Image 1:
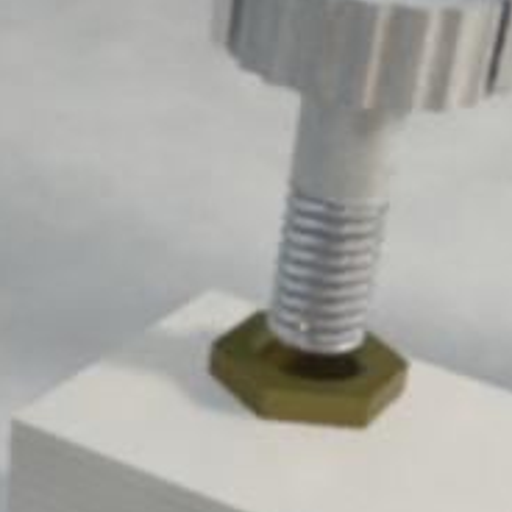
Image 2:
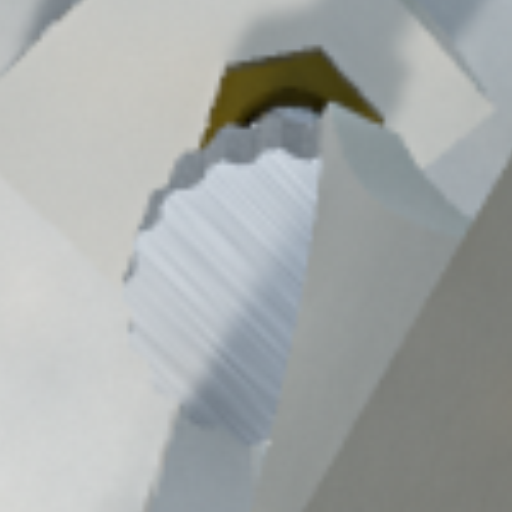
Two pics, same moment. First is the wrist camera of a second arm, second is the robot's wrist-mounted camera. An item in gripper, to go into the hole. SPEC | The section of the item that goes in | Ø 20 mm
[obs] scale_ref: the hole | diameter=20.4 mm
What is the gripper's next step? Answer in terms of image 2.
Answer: It's lined up and straight, so slide it straight in.
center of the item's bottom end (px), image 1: [315, 331]
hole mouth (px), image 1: [311, 352]
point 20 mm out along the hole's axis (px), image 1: [327, 260]
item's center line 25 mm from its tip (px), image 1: [335, 213]
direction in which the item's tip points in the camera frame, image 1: [-0.13, 0.83, 0.54]
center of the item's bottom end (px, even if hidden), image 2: [289, 151]
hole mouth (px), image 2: [289, 143]
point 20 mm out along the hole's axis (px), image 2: [288, 176]
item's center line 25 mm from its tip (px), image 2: [288, 195]
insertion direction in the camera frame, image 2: [-0.01, -0.28, 0.96]
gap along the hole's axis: 4.6 mm
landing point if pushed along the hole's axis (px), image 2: [289, 143]
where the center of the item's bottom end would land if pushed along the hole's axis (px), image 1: [311, 352]
